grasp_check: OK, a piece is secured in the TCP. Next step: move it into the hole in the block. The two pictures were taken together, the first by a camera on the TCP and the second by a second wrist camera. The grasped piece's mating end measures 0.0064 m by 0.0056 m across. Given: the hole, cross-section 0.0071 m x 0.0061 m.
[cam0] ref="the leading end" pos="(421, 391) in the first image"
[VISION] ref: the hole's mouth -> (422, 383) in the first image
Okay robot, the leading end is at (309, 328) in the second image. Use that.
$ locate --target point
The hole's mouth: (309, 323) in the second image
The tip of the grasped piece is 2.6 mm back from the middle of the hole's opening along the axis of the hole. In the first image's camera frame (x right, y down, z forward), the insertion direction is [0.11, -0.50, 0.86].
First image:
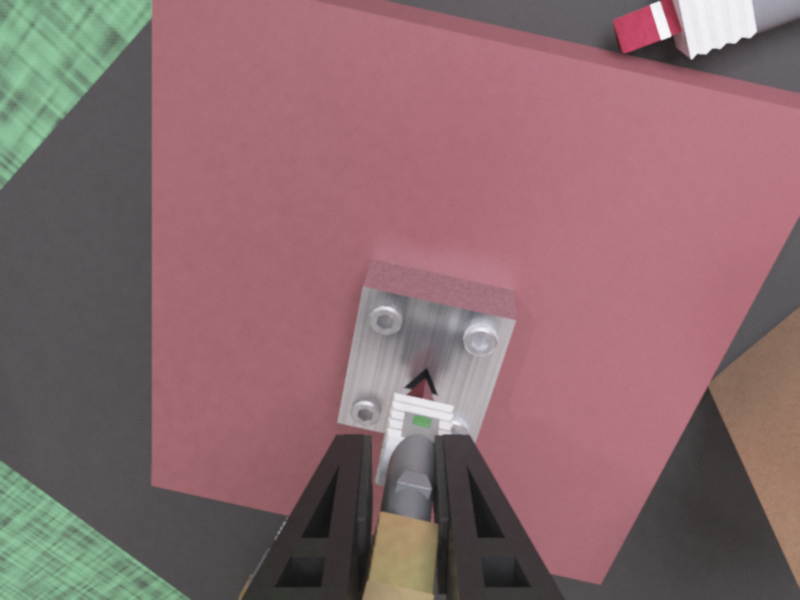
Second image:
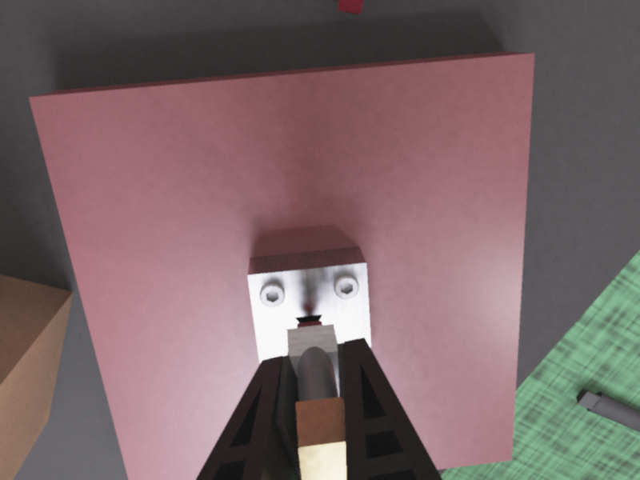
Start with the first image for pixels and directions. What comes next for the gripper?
It's lined up and straight, so guide it straight in.
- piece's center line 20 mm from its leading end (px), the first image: (412, 462)
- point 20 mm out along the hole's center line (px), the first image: (413, 451)
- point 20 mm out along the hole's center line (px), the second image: (314, 366)
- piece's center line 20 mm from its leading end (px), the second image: (315, 373)
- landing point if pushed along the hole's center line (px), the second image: (309, 323)
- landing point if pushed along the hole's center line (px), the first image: (423, 383)

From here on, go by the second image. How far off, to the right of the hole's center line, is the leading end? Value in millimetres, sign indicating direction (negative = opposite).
0.0
